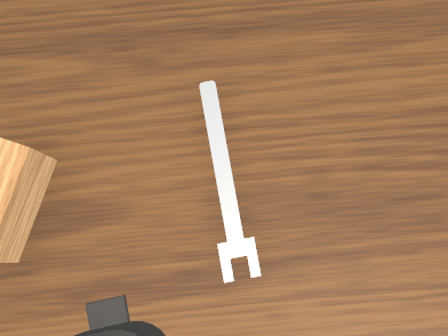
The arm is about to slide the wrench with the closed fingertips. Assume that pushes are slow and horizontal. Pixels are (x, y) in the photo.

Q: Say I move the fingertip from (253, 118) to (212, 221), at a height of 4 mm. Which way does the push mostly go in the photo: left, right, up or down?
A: down

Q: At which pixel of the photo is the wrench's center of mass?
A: (226, 188)

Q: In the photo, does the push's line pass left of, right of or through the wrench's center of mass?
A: Through it

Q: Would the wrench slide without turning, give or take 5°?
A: Yes.
